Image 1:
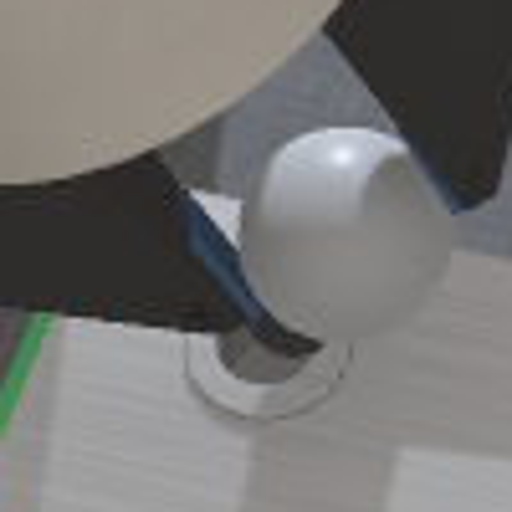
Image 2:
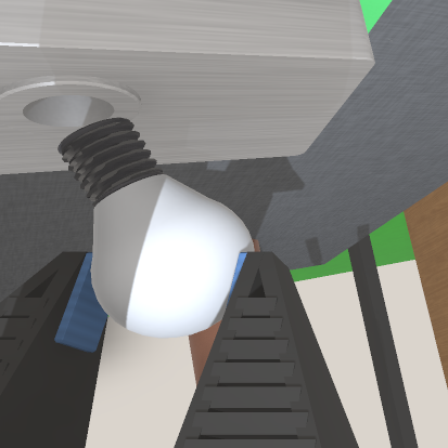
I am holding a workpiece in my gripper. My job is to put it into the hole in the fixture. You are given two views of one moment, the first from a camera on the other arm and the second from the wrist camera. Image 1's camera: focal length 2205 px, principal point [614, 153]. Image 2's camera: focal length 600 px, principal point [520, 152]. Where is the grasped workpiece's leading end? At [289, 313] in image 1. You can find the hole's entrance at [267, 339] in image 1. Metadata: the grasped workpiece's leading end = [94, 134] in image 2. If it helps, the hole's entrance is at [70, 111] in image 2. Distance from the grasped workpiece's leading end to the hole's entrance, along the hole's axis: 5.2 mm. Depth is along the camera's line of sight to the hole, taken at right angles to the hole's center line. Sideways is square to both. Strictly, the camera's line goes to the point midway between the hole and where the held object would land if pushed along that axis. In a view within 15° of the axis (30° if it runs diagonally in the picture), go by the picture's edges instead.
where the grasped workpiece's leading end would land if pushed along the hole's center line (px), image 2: [91, 107]
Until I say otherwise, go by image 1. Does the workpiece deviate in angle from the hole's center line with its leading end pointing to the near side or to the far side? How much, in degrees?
far side, 13°
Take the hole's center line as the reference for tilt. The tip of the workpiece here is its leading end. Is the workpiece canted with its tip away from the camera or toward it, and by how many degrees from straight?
Tip away from the camera, 13°
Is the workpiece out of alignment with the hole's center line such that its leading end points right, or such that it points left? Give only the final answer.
left
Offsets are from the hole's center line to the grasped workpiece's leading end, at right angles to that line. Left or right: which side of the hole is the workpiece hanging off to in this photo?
right
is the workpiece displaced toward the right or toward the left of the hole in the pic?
toward the right
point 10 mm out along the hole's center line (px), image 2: [75, 164]
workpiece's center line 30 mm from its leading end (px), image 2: [188, 280]
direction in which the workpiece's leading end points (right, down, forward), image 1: [-0.37, 0.40, 0.84]
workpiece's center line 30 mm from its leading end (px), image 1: [354, 224]
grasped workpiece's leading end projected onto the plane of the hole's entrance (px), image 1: [294, 333]
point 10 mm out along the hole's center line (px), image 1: [257, 301]
